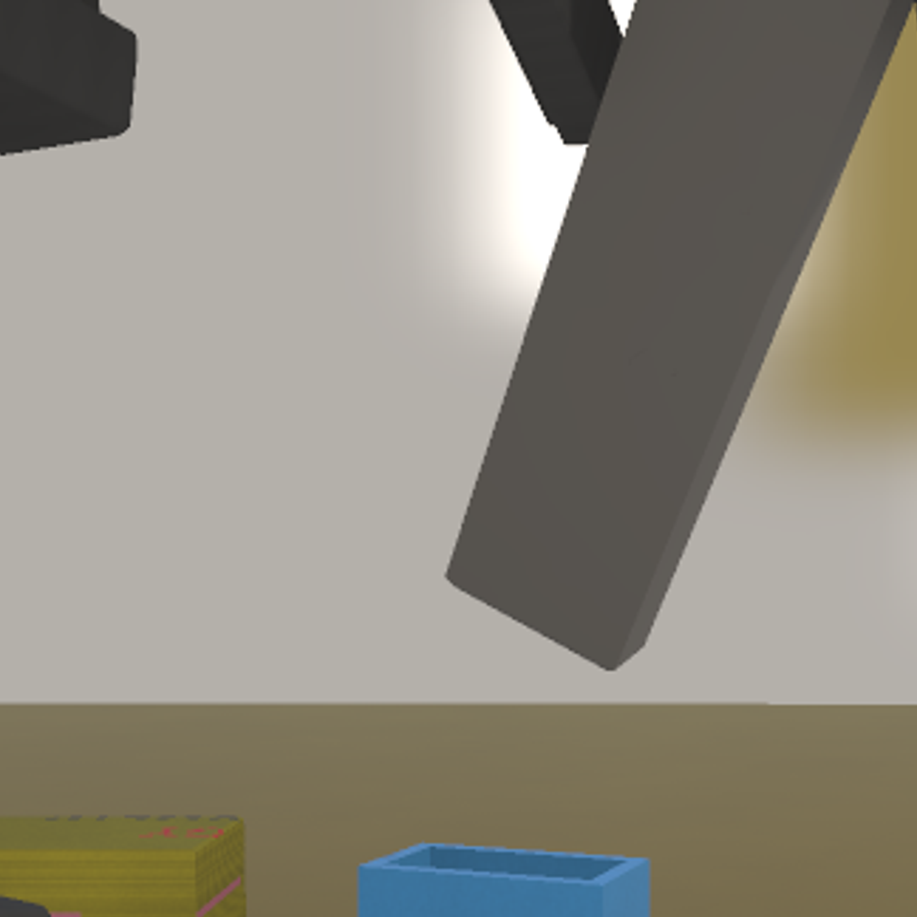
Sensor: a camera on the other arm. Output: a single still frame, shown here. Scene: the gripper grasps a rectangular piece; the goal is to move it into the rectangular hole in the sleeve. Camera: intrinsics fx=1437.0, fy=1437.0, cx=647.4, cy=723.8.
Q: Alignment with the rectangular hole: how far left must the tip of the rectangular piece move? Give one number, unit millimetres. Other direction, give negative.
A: 4.4
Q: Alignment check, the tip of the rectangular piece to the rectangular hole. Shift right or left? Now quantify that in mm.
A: 4.4 mm left
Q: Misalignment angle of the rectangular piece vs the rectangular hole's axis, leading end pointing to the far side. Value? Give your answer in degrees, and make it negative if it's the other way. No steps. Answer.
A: 26.5
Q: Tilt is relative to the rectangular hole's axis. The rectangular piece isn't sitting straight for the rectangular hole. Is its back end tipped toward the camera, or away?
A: Toward
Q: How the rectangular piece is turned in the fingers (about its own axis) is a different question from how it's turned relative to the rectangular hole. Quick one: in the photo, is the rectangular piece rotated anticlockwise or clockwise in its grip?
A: It's rotated clockwise in its grip.
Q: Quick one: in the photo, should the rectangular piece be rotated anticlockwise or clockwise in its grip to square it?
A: It should be rotated anticlockwise in its grip.
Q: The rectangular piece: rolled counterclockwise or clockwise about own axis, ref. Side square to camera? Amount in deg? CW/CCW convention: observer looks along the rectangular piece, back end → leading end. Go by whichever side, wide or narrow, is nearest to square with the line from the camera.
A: 17.7° clockwise
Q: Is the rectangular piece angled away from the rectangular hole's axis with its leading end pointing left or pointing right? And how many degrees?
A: 18.0° left
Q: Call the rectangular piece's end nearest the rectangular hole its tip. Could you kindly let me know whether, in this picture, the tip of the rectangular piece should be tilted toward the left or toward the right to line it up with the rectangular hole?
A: The tip should be tilted toward the right.
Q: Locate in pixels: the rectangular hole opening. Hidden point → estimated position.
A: [506, 862]
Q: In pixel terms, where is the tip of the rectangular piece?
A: [542, 620]
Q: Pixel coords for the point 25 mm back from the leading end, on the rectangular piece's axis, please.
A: [613, 431]
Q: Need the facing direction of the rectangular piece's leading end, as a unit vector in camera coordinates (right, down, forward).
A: [-0.35, 0.81, 0.48]
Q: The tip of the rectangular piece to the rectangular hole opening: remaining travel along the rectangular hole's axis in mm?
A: 29.3 mm
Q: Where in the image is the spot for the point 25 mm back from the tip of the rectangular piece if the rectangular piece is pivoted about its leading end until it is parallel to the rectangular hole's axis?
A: [542, 407]
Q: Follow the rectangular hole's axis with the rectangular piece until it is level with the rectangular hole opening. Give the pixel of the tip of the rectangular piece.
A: [542, 861]
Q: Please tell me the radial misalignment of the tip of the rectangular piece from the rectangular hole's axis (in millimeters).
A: 4.4
